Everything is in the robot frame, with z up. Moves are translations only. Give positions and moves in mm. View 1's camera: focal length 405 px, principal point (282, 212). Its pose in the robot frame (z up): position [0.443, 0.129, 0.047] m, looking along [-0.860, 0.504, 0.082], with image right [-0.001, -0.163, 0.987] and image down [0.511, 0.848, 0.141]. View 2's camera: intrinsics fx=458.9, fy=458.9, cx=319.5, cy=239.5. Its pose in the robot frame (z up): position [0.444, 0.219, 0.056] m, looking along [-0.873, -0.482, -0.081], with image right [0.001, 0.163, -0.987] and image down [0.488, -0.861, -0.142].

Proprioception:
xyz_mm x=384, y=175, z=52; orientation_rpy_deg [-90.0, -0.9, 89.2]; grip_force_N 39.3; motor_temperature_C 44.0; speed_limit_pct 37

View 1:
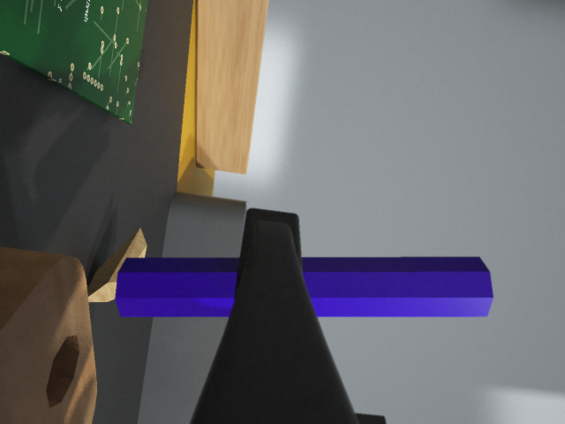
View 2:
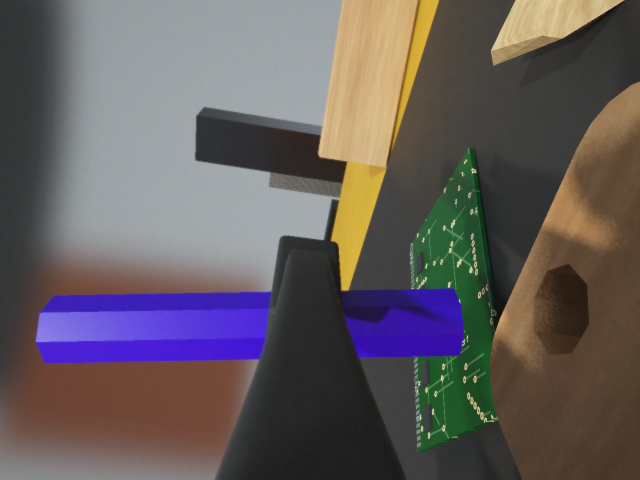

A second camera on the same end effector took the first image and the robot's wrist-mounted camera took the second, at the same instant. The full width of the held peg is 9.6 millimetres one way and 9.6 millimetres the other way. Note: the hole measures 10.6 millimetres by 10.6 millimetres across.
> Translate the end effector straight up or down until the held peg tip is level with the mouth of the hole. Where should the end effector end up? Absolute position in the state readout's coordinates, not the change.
x=384, y=175, z=44

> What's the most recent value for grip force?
39.3 N
